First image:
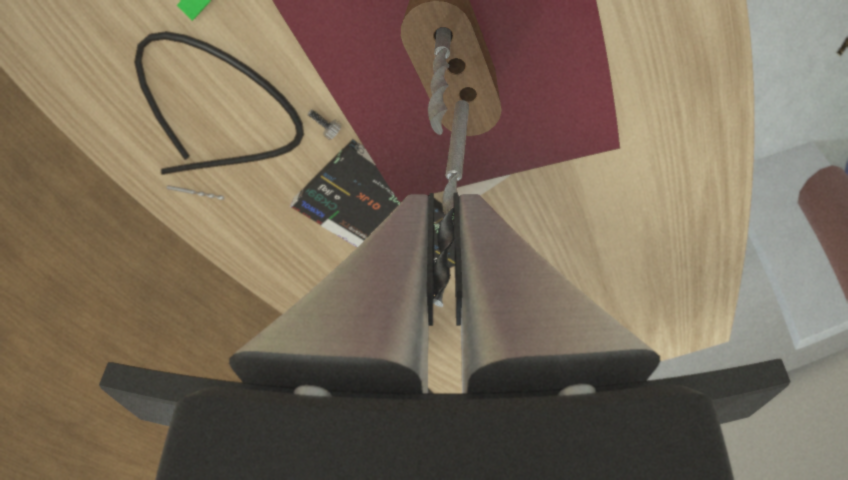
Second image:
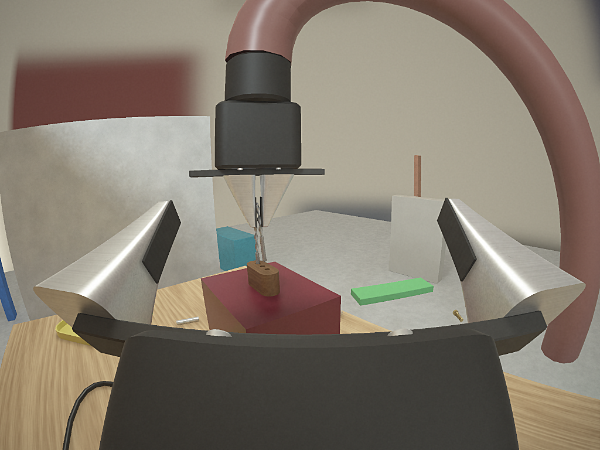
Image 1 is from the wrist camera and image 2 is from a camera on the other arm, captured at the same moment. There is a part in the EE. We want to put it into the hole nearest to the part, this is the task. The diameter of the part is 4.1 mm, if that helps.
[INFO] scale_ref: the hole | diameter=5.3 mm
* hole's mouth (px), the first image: [468, 94]
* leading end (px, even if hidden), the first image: [462, 104]
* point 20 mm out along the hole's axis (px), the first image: [469, 132]
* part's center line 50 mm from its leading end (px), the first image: [443, 256]
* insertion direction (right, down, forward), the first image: [0.05, -0.76, 0.65]
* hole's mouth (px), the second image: [267, 269]
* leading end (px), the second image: [264, 261]
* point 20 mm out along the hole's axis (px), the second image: [266, 250]
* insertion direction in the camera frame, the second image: [0.03, 0.98, 0.22]
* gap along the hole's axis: 8.3 mm
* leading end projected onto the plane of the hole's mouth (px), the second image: [265, 268]
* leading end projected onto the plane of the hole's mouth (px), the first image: [462, 90]
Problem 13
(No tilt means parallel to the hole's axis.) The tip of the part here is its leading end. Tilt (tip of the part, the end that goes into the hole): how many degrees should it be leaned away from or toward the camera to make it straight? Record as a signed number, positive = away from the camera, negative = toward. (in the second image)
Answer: -9°
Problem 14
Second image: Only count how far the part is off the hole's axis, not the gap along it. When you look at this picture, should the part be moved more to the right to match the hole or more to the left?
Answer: right
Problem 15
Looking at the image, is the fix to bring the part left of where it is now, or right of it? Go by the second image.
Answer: The fix is to bring it right.
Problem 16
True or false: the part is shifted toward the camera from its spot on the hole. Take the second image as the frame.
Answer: False
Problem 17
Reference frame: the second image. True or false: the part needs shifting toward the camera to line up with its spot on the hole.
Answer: True
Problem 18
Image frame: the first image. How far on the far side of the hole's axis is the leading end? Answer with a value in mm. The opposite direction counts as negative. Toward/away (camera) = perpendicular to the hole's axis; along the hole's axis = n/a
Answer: -1.6
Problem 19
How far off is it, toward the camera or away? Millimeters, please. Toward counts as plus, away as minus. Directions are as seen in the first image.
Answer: +1.6 mm
